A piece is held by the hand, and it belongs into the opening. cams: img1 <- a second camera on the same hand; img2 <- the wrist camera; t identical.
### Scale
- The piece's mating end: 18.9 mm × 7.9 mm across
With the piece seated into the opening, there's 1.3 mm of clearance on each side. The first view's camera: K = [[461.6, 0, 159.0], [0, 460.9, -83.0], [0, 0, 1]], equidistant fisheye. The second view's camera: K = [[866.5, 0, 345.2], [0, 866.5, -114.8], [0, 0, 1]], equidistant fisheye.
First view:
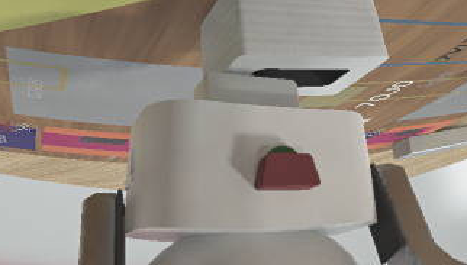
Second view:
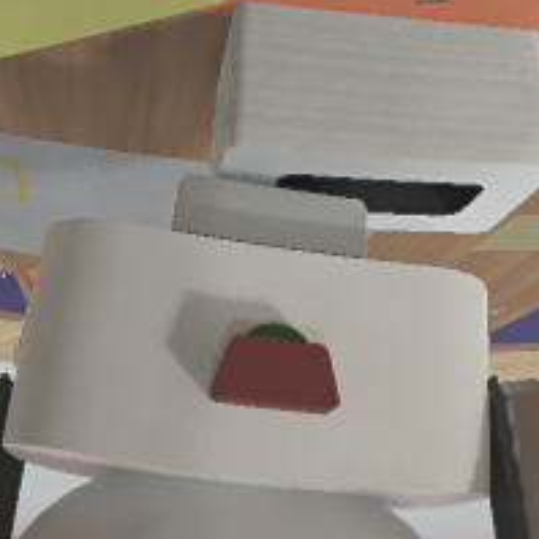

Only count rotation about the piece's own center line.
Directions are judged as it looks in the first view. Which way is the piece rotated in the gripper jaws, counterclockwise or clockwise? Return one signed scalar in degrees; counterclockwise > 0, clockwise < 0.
-13

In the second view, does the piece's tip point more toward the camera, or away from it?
Away
